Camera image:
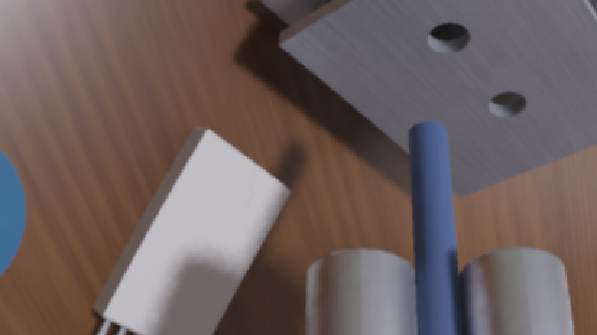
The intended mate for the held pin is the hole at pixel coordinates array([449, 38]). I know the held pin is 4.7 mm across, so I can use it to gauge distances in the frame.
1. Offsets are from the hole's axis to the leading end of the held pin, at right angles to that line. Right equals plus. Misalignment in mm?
-3.8 mm
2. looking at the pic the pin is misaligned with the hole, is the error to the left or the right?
to the left
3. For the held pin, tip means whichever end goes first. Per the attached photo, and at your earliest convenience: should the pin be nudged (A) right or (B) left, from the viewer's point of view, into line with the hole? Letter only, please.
A
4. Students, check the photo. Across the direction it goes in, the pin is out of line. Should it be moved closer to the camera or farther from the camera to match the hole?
Closer
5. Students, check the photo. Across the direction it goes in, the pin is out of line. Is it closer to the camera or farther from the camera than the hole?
Farther
